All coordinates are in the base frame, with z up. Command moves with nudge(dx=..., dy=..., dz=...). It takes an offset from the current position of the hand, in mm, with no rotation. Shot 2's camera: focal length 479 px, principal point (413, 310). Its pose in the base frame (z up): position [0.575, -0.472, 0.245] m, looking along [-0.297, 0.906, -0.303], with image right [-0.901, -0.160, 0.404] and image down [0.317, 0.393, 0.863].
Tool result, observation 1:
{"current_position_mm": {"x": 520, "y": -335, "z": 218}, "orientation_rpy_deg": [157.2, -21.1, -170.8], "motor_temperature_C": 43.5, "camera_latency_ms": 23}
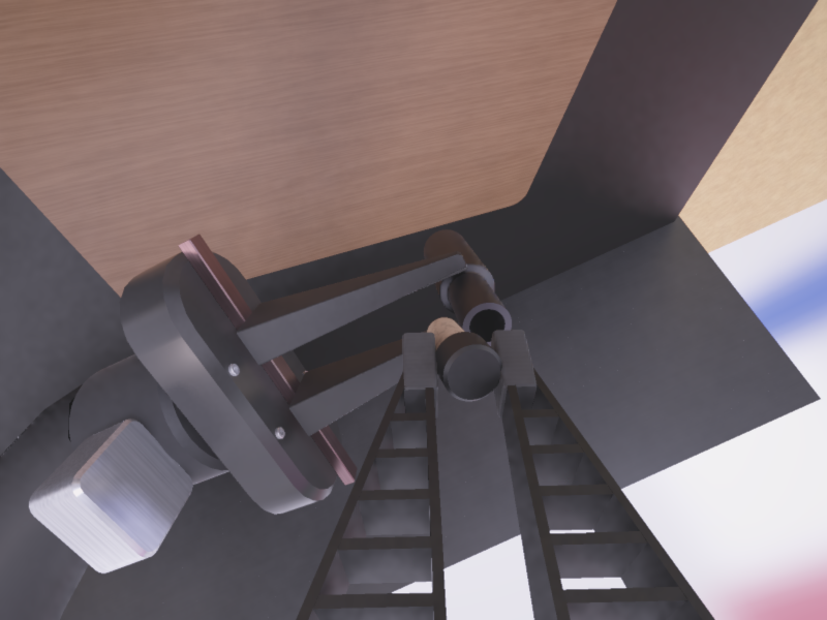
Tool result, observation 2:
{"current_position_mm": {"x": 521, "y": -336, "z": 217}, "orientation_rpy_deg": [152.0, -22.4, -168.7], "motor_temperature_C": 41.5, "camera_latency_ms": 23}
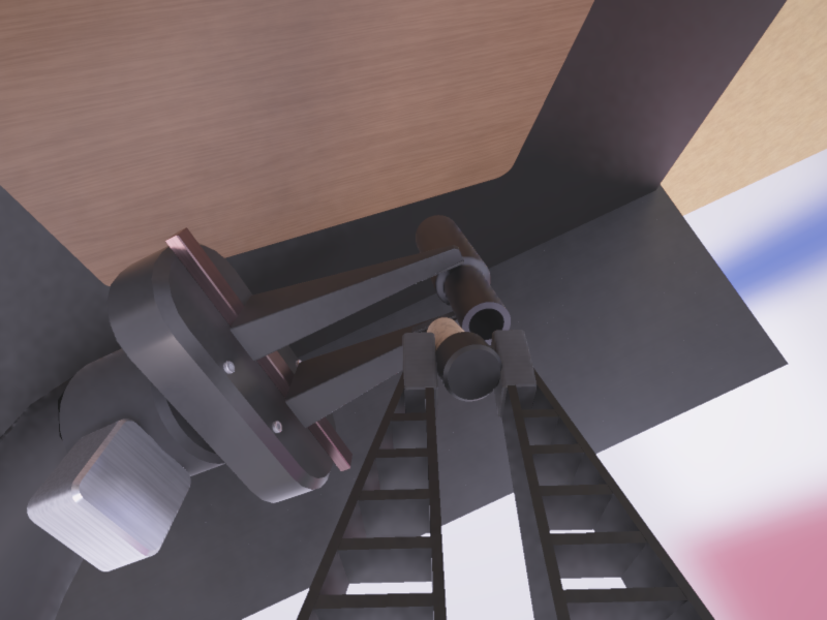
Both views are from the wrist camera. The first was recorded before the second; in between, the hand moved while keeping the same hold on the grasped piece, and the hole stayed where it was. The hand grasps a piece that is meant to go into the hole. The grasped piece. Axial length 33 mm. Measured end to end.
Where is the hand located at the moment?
{"x": 521, "y": -336, "z": 217}

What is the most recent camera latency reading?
23 ms
